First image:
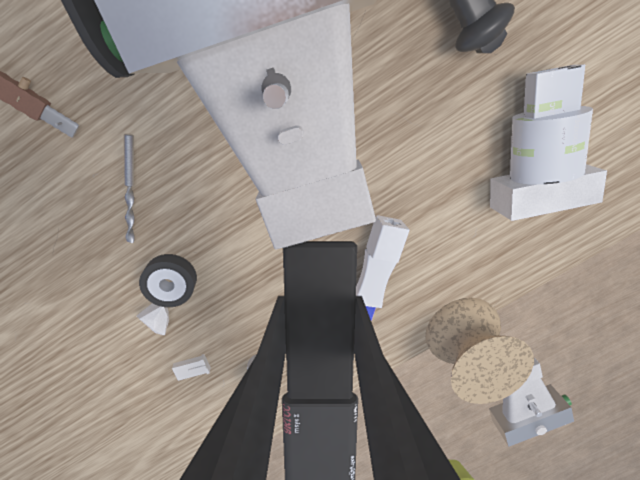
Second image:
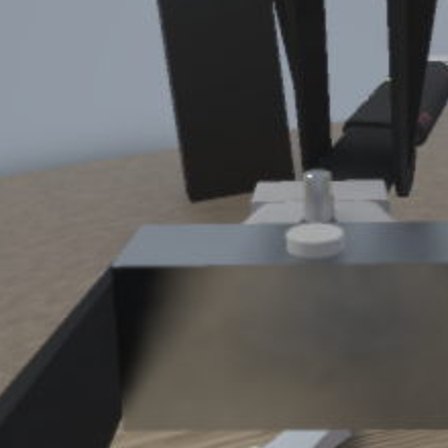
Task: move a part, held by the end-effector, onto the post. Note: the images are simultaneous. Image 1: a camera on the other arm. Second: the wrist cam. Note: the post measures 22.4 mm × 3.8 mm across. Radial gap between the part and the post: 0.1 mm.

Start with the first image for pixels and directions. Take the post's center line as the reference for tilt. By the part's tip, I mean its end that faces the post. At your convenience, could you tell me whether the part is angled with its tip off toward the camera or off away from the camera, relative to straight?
Away
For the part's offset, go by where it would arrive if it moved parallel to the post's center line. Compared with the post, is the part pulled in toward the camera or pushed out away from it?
Pulled in
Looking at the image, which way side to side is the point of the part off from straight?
Right
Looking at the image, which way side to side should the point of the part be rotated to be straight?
Left
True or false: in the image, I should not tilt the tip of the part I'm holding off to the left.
False
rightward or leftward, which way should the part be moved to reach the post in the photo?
leftward
